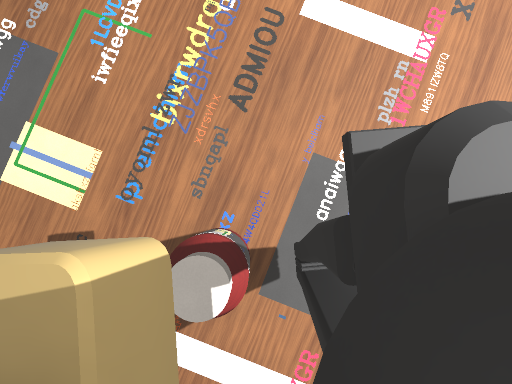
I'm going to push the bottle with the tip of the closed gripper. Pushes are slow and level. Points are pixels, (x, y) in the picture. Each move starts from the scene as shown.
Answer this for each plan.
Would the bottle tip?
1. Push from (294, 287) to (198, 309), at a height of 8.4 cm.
Yes.
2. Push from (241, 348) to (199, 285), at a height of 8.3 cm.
Yes.
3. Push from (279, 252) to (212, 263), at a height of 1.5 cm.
No.
